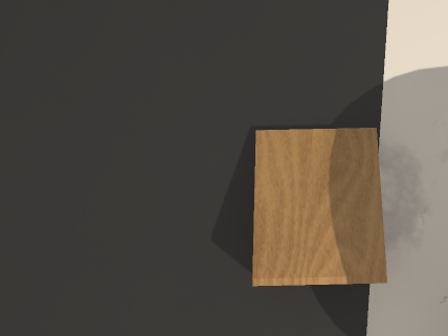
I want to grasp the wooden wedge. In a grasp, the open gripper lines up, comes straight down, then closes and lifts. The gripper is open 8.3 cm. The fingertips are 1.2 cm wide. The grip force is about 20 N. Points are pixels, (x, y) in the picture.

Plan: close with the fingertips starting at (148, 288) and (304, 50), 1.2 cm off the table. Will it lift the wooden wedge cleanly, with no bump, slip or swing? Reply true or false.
false
